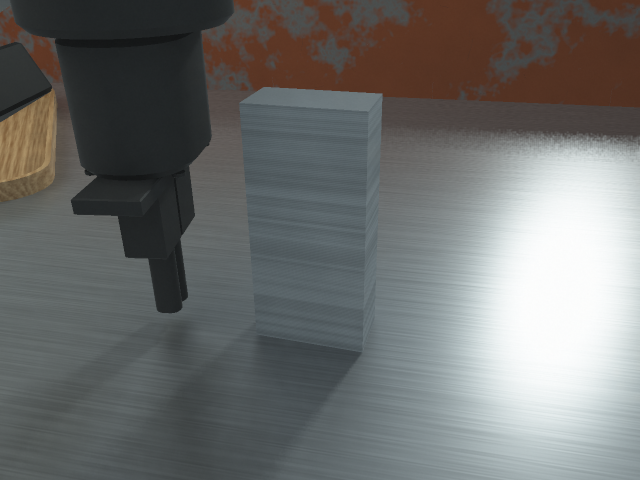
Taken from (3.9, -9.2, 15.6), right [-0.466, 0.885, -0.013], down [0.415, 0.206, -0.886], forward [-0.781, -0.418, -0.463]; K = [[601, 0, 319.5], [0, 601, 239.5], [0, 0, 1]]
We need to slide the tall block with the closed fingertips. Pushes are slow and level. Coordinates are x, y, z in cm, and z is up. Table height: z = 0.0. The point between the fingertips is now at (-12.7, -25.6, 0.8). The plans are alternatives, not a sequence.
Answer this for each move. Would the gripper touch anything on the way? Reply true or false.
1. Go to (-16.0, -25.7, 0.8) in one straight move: false
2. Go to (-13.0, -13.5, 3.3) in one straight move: true
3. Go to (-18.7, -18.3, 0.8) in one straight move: true
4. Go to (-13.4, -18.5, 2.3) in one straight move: true
